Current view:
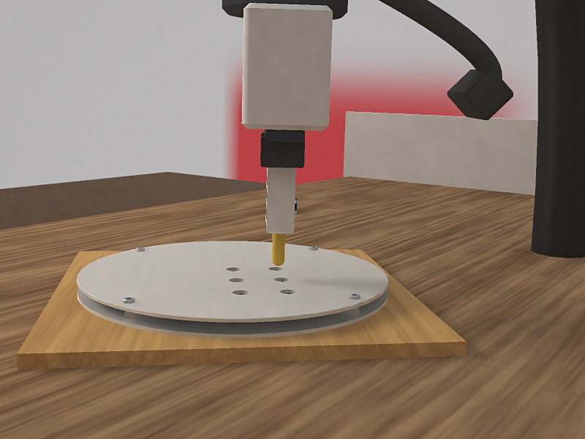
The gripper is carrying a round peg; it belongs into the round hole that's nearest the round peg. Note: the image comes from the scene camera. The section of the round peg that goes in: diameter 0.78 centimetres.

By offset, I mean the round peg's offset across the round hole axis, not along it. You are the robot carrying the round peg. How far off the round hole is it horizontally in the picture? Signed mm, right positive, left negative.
-2 mm
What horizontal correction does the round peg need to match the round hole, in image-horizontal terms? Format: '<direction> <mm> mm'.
right 2 mm
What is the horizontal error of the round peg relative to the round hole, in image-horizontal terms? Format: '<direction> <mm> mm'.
left 2 mm
